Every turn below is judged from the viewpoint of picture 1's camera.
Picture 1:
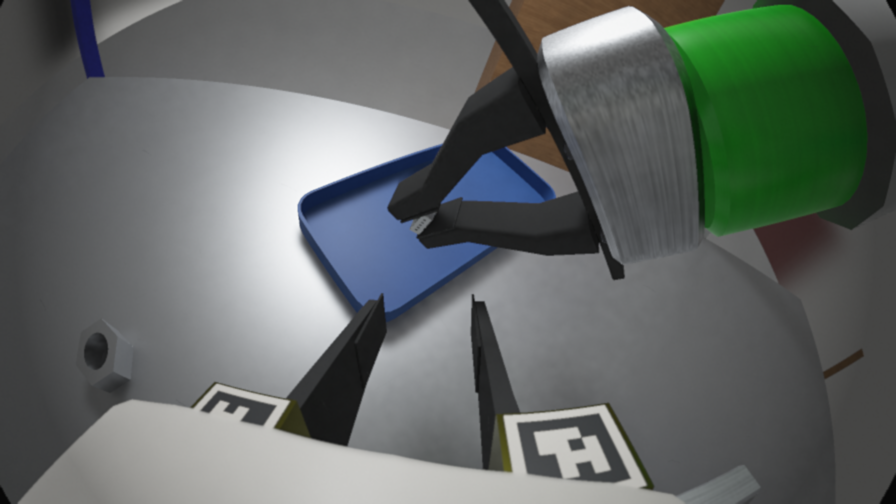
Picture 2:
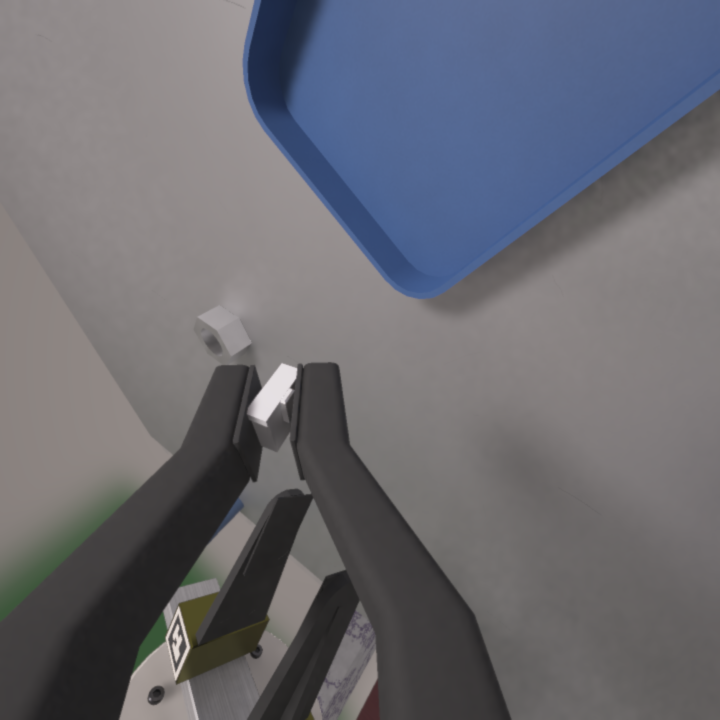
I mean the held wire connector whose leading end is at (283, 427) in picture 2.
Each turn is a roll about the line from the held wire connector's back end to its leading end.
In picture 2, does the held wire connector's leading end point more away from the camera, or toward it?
Away
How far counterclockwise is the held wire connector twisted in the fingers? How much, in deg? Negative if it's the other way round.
24.7
